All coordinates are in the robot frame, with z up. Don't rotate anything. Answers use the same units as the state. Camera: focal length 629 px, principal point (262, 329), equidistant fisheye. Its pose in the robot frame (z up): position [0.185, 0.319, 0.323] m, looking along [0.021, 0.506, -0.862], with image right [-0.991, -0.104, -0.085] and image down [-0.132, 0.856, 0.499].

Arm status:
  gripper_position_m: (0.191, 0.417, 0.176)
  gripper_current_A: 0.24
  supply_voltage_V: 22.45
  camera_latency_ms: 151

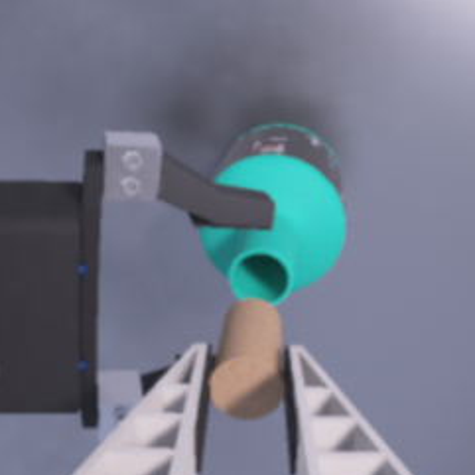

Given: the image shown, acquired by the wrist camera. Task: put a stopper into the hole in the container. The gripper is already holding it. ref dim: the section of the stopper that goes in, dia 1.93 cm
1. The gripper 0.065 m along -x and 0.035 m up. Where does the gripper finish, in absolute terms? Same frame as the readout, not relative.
(0.126, 0.417, 0.211)
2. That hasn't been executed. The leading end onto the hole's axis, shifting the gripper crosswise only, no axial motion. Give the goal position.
(0.191, 0.415, 0.176)
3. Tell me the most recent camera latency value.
151 ms
